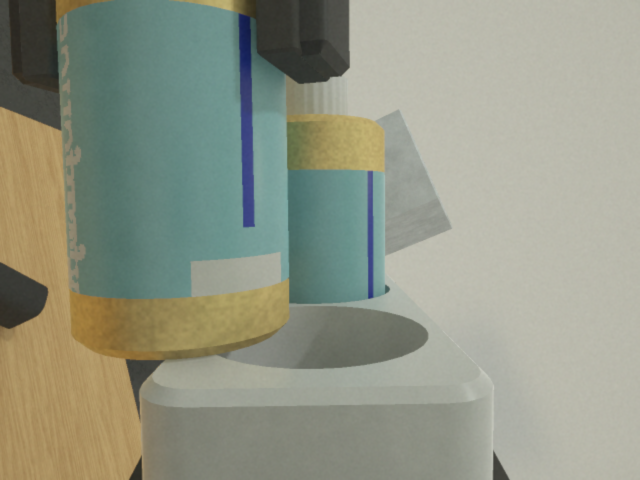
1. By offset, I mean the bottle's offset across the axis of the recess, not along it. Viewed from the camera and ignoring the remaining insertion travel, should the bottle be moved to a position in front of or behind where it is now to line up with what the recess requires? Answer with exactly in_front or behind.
in_front

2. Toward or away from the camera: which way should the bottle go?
Toward the camera

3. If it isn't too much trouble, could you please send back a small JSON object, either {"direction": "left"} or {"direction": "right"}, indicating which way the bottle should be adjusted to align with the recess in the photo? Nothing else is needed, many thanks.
{"direction": "right"}

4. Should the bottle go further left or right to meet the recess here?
right
